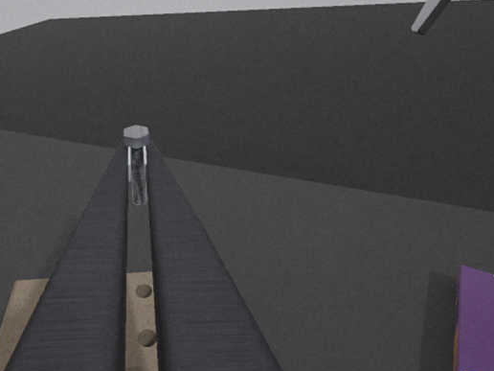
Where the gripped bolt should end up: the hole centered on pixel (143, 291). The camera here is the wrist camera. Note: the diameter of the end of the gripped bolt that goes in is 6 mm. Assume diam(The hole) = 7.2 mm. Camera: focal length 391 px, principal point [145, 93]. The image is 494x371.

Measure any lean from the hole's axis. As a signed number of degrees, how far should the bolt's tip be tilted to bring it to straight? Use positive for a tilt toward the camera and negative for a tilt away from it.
+2°
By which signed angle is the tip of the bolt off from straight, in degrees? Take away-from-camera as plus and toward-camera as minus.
+2°
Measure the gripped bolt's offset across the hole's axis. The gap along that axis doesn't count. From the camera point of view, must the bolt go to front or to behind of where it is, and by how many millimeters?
To front, 10.4 mm
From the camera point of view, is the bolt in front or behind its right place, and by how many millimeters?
Behind, 10.4 mm
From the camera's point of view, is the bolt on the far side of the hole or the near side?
The far side
